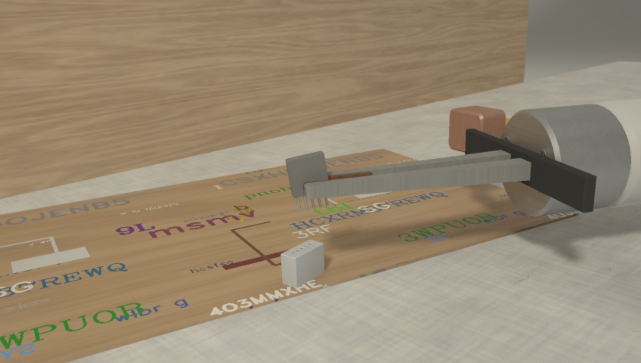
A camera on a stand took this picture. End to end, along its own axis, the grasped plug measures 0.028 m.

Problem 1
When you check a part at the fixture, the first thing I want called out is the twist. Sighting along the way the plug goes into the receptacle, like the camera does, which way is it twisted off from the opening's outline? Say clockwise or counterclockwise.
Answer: clockwise
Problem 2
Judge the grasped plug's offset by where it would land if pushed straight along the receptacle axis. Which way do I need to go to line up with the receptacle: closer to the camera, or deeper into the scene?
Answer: Deeper into the scene.
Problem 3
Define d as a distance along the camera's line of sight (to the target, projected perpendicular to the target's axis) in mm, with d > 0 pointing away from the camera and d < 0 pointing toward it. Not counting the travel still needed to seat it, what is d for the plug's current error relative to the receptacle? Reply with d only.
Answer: -13.3
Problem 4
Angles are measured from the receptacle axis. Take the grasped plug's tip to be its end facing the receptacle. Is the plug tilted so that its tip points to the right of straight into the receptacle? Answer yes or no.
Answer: yes
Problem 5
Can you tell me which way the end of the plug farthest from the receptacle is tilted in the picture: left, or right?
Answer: Left
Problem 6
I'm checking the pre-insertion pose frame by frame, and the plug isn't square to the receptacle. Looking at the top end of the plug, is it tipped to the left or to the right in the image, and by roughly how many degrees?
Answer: To the left, about 7.3°
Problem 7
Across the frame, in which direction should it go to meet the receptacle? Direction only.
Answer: left
